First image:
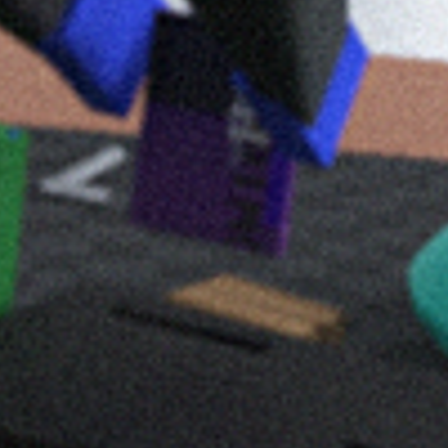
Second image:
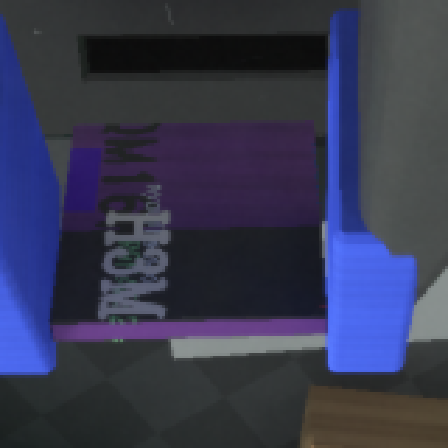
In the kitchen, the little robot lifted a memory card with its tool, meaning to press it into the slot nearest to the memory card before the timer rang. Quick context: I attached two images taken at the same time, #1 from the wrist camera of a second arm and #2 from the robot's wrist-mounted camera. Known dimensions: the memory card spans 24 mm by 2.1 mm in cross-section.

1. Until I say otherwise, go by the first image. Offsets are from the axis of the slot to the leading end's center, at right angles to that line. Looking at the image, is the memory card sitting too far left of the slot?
No
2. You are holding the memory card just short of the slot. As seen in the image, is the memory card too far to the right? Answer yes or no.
Yes
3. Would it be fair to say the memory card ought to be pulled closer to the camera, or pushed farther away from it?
pulled
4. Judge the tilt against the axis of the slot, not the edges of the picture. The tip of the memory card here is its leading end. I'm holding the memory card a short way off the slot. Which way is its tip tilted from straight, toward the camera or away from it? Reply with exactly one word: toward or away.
toward
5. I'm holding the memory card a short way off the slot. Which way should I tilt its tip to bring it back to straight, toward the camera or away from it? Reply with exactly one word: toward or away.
away
